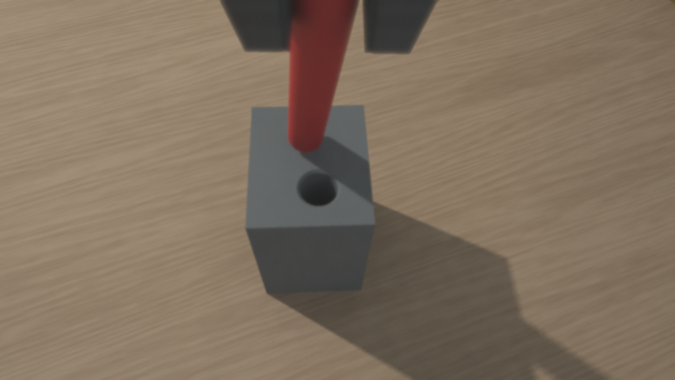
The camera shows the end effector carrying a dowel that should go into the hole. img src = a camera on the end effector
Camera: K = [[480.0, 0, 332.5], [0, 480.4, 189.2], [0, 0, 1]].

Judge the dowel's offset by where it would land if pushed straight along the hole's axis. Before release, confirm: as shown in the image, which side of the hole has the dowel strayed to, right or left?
Left
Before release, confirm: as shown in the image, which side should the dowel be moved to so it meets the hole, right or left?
Right
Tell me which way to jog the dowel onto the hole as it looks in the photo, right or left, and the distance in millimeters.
Right, 3.0 millimeters
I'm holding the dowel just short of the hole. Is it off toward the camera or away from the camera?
It's off away from the camera.
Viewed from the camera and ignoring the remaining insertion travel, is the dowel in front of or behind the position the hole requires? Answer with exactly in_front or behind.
behind
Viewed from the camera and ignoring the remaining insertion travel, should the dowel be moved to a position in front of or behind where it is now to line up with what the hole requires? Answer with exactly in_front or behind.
in_front
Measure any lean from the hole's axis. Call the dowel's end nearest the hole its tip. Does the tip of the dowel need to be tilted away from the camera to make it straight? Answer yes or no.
no
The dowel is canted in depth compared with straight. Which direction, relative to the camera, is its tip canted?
Away from the camera
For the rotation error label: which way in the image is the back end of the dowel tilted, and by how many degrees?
Right, 4°
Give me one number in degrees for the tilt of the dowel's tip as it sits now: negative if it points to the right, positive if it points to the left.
+4°
